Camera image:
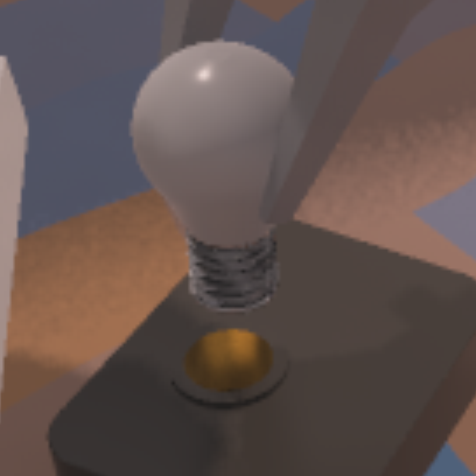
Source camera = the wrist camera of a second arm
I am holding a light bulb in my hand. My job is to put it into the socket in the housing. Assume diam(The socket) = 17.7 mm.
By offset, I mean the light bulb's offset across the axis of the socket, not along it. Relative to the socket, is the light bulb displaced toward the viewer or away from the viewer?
Away from the viewer
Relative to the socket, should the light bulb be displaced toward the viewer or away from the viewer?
Toward the viewer
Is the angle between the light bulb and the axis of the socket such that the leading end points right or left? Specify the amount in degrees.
1 deg left
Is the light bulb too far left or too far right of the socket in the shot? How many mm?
Right, 2.7 mm
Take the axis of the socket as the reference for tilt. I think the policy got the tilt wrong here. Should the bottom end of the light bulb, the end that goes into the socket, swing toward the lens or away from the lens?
away
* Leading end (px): [235, 288]
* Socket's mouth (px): [228, 359]
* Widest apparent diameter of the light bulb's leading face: 81 px
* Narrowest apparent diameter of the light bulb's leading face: 50 px
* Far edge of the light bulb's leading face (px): [232, 263]
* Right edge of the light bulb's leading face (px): [275, 284]
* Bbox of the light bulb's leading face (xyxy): [194, 263, 275, 313]
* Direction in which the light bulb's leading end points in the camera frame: [-0.07, 0.76, 0.64]
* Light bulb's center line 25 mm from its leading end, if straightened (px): [224, 186]
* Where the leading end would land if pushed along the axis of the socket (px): [241, 350]
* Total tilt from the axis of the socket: 2 deg
